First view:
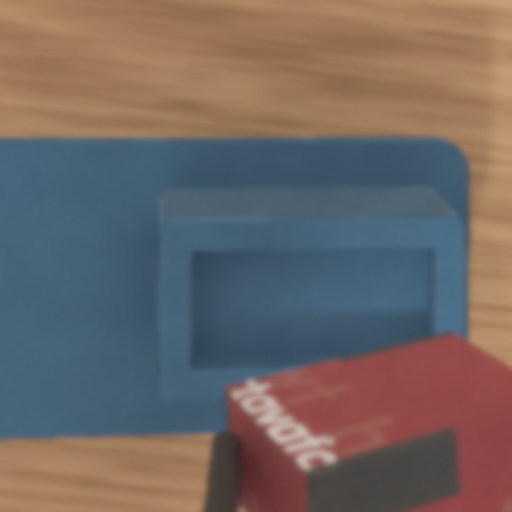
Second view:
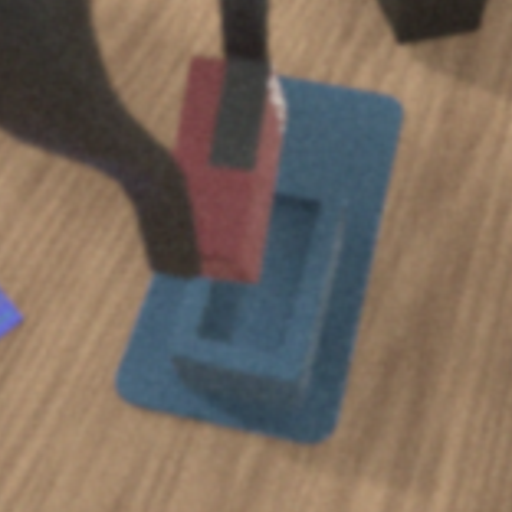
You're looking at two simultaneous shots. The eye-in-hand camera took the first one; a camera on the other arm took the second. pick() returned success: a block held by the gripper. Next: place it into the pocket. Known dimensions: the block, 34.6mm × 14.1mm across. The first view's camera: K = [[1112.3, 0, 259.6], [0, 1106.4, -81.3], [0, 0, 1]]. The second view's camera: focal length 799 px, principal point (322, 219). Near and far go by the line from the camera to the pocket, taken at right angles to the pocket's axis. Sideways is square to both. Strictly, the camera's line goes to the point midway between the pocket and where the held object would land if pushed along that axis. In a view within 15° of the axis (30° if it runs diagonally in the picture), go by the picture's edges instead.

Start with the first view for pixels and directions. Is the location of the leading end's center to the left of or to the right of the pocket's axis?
left
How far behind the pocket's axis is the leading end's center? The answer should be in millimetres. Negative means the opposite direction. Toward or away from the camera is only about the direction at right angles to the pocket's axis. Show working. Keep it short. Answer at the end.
The first view: leading end at (343, 406), pocket at (313, 307)
The second view: leading end at (237, 192), pocket at (261, 265)
Let g be the gap along the axis, d the offset away from the first view's camera, and s the offset to the right in the first view
s ≈ -1.2 mm
In the first view it looks 13.2 mm out along the axis: 0.36 g + 0.93 d + 0.01 s = 13.2
In the second view it looks 14.6 mm out along the axis: 0.47 g - 0.02 d - 0.88 s = 14.6
Solving: g = 28.9 mm, d = 3.0 mm
=> 3.0
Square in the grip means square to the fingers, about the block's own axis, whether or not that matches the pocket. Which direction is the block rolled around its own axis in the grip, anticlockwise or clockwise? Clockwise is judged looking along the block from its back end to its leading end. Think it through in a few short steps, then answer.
Across its leading end, its midline runs from (230, 437) to (446, 379)
Square in the fingers, that would run from (230, 427) to (446, 387)
So it's rolled about 4° anticlockwise
=> anticlockwise
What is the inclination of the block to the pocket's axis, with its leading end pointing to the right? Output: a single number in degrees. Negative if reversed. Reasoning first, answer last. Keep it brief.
Leading end at (343, 406)
20 mm back along its center line: (423, 474)
If it were straight, that would be at (371, 481)
The difference has a component of 51.5 px to the right
At about 8.47 px/mm, that's 51.5 / 8.47 = 6.1 mm
Its back end leans asin(6.1 / 20) = 18° that way, so its leading end points to the left
=> -18
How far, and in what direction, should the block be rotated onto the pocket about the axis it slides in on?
4 degrees clockwise
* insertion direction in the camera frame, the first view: [-0.09, 0.00, 1.00]
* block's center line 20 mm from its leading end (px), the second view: (218, 163)
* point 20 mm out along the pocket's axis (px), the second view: (256, 219)
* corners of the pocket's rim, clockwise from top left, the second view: (243, 185), (322, 201), (281, 355), (194, 336)
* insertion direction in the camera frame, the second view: [-0.01, 0.52, 0.86]
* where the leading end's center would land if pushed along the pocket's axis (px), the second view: (247, 262)
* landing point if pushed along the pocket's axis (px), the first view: (313, 328)
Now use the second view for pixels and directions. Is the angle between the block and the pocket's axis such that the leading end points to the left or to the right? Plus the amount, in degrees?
right, 6°
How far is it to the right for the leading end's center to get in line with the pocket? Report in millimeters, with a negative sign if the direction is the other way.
3.1
